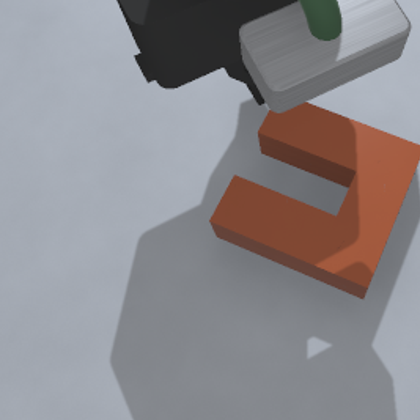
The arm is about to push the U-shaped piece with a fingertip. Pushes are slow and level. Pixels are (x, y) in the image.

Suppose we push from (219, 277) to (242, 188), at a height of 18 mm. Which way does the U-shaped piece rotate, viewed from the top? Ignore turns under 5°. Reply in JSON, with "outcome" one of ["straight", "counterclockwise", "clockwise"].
{"outcome": "clockwise"}
